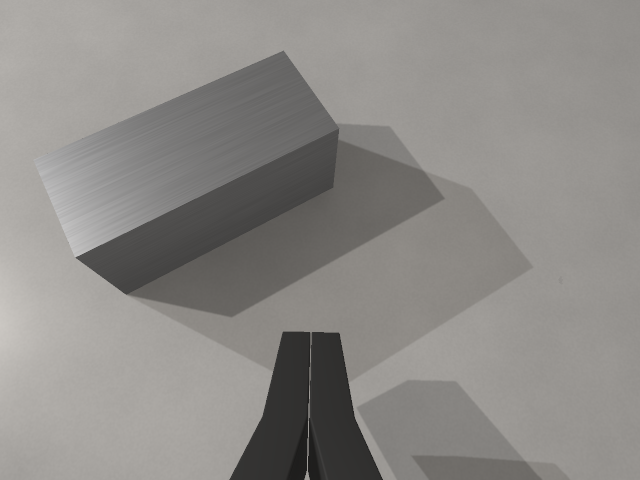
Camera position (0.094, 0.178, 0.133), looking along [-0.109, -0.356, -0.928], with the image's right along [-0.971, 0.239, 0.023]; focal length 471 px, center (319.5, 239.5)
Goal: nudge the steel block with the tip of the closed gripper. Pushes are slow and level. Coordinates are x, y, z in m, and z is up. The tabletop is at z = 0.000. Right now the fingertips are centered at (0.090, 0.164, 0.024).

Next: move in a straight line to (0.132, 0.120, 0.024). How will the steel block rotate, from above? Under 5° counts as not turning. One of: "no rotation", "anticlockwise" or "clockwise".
clockwise

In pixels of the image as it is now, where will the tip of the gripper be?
(105, 221)

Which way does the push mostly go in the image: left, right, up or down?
left

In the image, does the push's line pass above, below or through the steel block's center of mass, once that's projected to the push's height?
Below it

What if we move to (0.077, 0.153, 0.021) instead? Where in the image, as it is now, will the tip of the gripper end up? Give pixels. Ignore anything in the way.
(350, 300)
